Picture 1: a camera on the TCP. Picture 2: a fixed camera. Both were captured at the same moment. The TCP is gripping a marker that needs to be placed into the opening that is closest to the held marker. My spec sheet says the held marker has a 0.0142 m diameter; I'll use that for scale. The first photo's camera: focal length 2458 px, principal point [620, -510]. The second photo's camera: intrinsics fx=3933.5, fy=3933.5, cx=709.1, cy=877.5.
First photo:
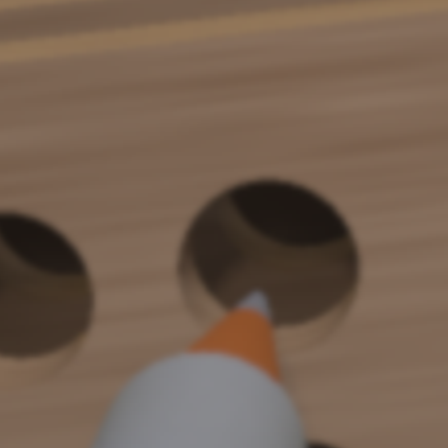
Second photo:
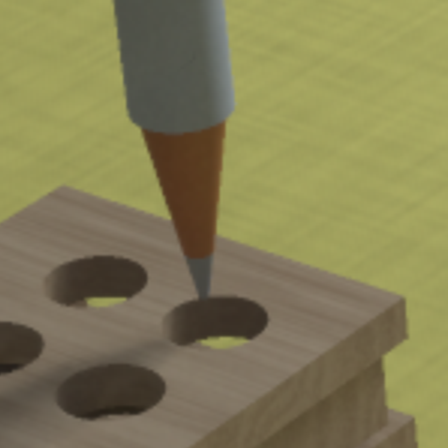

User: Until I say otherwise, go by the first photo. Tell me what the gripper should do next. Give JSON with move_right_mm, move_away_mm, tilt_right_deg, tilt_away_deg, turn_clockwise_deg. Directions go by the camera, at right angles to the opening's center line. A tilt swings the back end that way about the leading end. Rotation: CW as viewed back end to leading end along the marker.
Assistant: {"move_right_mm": 0.0, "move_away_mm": -1.1, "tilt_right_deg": 0, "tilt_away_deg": 0, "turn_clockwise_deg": 0}
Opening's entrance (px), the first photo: [268, 269]
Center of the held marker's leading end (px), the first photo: [257, 301]
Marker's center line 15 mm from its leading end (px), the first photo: [230, 376]
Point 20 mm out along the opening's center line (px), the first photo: [233, 366]
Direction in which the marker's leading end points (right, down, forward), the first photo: [-0.01, -0.04, 1.00]
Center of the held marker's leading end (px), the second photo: [204, 296]
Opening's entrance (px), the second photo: [214, 322]
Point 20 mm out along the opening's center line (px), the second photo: [199, 192]
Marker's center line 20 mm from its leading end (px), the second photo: [188, 165]
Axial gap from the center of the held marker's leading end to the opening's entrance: 4 mm
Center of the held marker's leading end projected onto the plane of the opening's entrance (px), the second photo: [207, 324]
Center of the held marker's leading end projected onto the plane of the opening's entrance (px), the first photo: [264, 281]
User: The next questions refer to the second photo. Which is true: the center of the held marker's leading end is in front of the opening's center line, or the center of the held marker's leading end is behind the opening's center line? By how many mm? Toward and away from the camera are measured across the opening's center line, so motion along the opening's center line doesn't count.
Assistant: 0 mm
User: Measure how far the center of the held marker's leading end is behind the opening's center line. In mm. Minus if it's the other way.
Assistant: 0
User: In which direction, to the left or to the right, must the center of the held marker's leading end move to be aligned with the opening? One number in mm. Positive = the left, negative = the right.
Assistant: -1
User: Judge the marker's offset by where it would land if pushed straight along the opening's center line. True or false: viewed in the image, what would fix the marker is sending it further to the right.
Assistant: True
